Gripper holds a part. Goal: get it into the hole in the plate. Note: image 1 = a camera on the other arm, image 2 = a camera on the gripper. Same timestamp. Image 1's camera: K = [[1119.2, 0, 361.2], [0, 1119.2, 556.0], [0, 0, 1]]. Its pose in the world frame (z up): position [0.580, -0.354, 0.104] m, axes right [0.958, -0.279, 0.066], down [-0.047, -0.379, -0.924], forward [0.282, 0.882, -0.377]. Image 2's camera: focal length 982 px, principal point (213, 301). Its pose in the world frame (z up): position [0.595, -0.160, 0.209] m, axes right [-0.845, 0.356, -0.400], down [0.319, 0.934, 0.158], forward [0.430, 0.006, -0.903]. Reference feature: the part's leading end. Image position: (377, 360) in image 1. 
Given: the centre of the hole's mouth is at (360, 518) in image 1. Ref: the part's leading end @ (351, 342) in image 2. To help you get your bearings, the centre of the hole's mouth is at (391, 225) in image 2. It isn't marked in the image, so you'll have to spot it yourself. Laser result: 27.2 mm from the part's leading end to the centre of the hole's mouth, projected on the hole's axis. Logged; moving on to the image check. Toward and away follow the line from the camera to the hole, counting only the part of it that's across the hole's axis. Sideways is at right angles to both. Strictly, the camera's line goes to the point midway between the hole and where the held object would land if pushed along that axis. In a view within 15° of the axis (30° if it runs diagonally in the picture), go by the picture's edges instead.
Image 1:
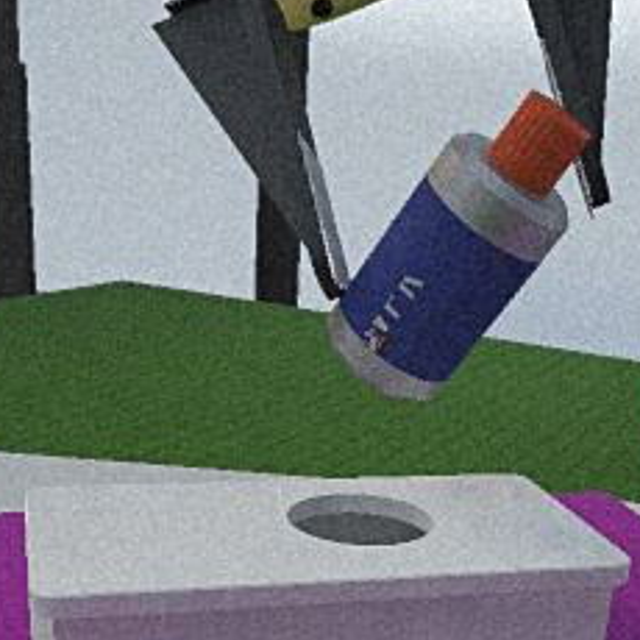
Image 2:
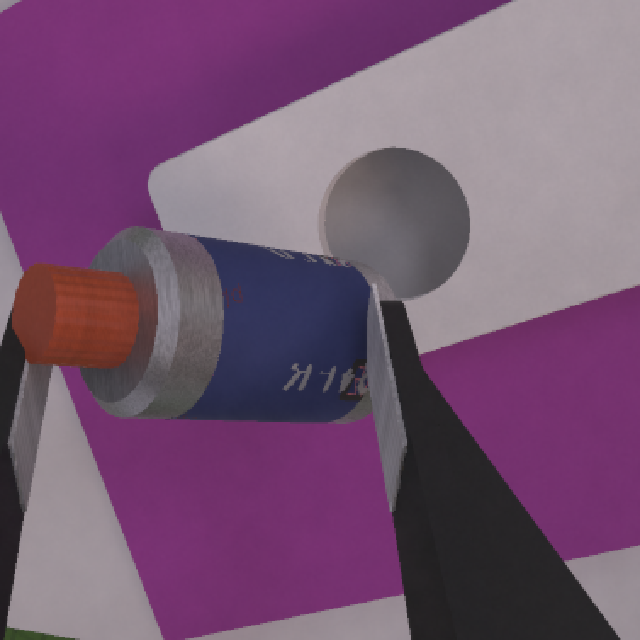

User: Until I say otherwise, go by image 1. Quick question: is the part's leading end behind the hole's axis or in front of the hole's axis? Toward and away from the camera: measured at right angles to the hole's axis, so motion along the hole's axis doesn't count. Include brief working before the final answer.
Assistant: Image 1: leading end at (377, 360), hole at (360, 518)
Image 2: leading end at (351, 342), hole at (391, 225)
Let g be the gap along the axis, d the offset away from image 1's camera, and s the offset to the right in image 1
s ≈ 1.1 mm
In image 1 it looks 31.3 mm out along the axis: 0.94 g + 0.34 d = 31.3
In image 2 it looks 15.5 mm across the axis (down is positive): 0.95 d - 0.3 s = 15.5
Solving: g = 27.3 mm, d = 16.7 mm
Answer: Behind
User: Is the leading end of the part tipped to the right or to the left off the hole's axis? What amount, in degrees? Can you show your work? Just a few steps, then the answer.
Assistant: Leading end at (377, 360)
50 mm back along its center line: (536, 147)
If it were straight, that would be at (397, 87)
The difference has a component of 139.7 px to the right
At about 5.63 px/mm, that's 139.7 / 5.63 = 24.8 mm
Its rear end leans asin(24.8 / 50) = 30° that way, so its leading end points to the left
Answer: 30° left
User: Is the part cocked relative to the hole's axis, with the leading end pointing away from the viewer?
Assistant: Yes
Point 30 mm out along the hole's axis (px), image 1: (371, 364)
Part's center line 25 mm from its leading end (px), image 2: (229, 331)
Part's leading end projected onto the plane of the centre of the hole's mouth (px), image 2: (390, 314)
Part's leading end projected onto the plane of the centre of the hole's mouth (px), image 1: (368, 491)
